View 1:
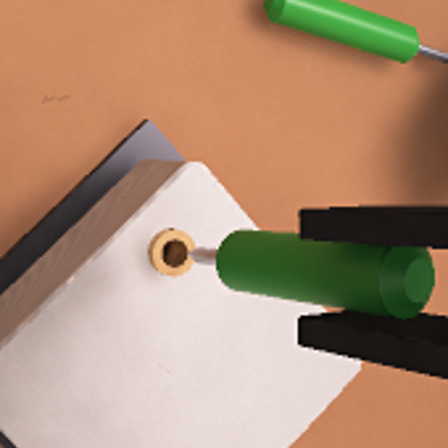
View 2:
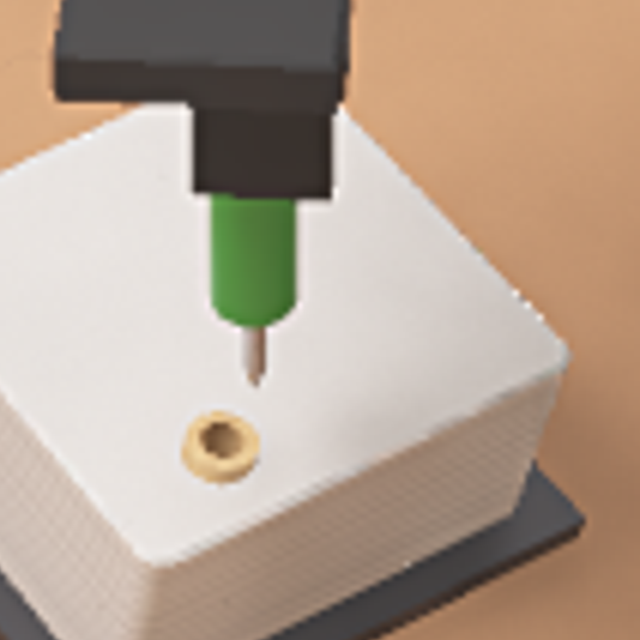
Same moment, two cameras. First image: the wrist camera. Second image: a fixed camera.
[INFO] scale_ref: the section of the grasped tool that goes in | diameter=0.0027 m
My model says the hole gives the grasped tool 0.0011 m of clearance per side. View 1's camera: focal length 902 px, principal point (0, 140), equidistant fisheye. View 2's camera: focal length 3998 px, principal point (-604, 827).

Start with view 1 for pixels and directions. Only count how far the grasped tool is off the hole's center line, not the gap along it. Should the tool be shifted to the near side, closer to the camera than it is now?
No

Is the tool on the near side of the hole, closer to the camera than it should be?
Yes

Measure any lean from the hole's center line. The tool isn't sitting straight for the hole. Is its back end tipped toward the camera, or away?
Away

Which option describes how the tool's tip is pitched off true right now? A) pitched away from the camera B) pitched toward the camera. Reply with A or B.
B

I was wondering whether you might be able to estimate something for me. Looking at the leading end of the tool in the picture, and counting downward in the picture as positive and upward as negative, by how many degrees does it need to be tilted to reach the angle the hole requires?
-5.8°

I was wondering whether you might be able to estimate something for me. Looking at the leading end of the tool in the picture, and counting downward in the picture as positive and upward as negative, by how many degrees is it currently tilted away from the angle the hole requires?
+5.8°
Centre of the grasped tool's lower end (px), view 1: (187, 253)
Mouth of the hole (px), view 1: (174, 253)
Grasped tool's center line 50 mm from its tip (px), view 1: (406, 279)
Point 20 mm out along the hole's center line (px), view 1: (219, 268)
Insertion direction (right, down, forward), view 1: [-0.15, 0.00, 0.99]
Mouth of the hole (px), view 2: (222, 440)
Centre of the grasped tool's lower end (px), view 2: (254, 387)
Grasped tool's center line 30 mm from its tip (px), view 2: (253, 202)
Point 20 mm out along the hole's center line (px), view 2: (253, 321)
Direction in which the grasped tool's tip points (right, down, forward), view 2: [0.18, 0.52, 0.83]
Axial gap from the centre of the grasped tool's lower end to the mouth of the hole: 11.0 mm
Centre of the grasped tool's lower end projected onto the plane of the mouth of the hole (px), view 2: (237, 452)
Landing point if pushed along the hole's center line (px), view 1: (165, 246)

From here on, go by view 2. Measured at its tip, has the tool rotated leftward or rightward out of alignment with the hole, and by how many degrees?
Rightward, 9.4°

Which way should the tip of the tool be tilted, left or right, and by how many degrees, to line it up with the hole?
Left, 9.4 degrees
